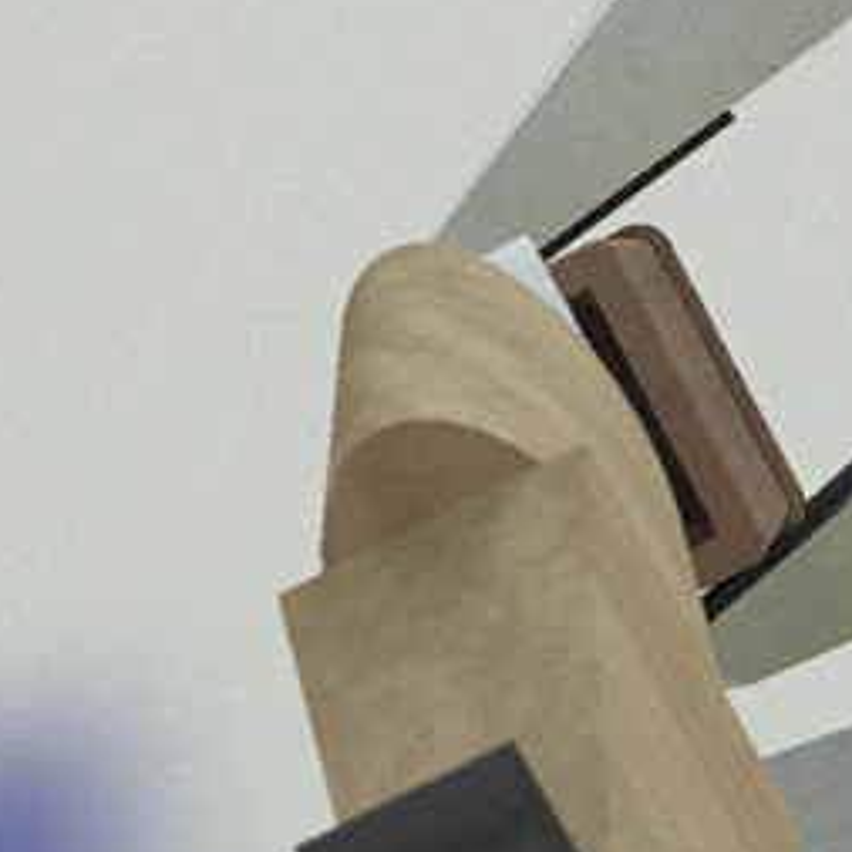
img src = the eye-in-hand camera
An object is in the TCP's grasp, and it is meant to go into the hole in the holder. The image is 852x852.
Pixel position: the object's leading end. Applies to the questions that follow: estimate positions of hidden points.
(506, 354)

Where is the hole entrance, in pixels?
(570, 453)

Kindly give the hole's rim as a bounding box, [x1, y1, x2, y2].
[428, 286, 718, 622]

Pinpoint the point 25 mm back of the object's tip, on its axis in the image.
(520, 496)

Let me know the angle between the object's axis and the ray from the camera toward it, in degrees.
23

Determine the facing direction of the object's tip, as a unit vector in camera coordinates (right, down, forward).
[-0.05, -0.20, 0.98]

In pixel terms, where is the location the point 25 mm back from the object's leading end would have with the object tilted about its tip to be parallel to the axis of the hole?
(435, 373)

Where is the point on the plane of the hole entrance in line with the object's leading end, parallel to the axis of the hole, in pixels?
(514, 352)

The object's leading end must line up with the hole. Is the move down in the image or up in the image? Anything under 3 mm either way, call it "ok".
down

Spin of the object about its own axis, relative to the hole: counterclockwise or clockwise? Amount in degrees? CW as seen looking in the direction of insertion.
2 deg clockwise

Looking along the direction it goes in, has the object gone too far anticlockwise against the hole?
No

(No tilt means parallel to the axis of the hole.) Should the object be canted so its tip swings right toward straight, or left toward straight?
Right

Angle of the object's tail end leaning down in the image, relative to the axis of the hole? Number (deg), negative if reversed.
20
